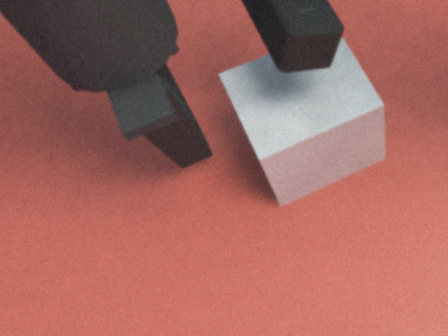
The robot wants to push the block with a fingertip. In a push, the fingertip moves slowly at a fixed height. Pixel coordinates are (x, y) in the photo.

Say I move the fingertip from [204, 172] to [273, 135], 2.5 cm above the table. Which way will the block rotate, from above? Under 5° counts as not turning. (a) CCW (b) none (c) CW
b
